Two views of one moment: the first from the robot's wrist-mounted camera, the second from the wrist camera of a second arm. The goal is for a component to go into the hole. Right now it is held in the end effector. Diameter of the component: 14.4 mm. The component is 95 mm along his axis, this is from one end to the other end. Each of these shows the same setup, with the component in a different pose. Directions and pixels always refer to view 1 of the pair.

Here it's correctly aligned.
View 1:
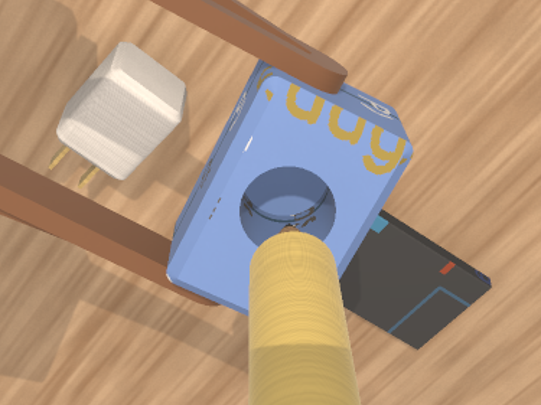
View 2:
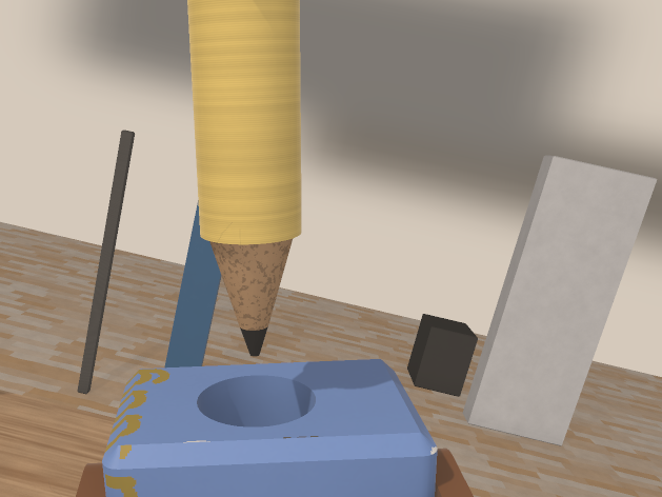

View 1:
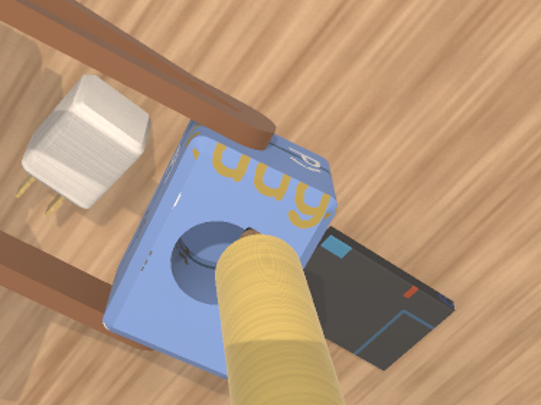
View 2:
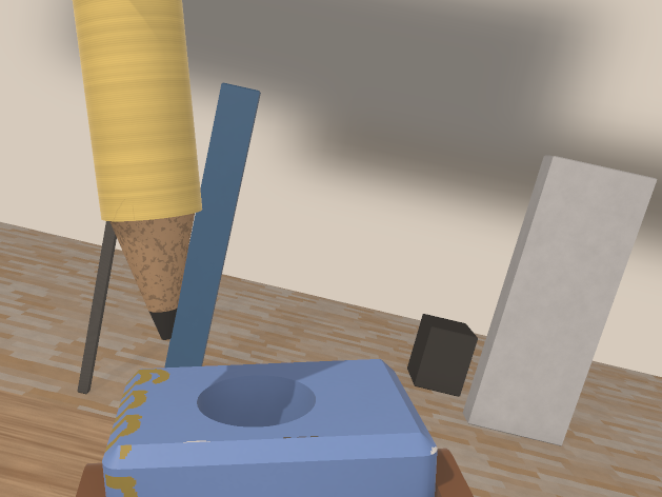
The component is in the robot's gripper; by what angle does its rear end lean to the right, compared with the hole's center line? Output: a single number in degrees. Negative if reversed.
5
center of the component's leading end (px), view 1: (249, 230)
